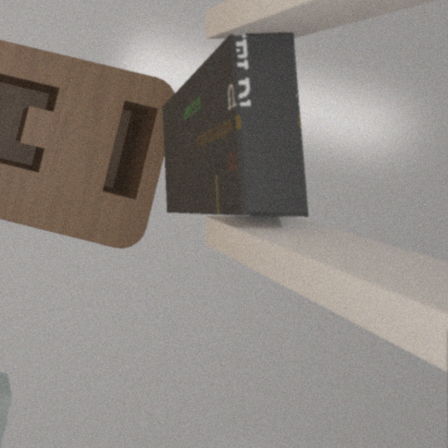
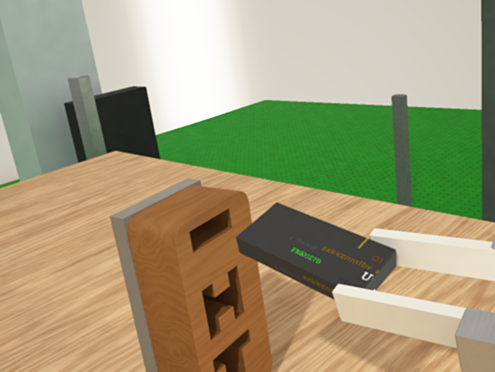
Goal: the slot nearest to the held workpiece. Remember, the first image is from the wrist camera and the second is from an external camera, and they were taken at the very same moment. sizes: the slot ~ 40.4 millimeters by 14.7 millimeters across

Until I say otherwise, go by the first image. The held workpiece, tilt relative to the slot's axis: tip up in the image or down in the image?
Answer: down
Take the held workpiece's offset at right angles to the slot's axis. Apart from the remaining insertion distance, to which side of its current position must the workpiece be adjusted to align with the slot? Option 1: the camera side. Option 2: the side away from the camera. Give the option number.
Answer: 1
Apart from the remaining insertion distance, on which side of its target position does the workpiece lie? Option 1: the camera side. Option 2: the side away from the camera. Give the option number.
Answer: 2
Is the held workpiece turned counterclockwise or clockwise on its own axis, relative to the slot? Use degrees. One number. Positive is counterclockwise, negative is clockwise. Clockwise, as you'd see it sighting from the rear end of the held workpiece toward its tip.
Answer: 14
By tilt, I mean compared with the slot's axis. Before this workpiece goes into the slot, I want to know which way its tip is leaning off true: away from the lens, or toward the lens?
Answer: Away from the lens
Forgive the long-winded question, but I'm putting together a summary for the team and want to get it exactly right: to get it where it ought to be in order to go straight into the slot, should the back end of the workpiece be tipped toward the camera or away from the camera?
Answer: Away
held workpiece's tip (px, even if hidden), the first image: (182, 158)
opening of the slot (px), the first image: (130, 150)
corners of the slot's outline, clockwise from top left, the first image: (124, 100), (158, 108), (135, 199), (102, 191)
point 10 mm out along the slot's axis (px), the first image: (136, 151)
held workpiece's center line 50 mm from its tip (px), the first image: (222, 141)
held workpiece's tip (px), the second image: (257, 226)
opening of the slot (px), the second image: (211, 229)
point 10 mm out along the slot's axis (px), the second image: (223, 231)
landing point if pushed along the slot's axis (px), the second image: (209, 218)
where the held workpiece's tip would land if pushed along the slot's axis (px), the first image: (149, 153)
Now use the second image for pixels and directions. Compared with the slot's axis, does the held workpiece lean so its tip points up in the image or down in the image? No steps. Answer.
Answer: up
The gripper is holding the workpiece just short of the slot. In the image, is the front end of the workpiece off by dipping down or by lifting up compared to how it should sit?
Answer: up
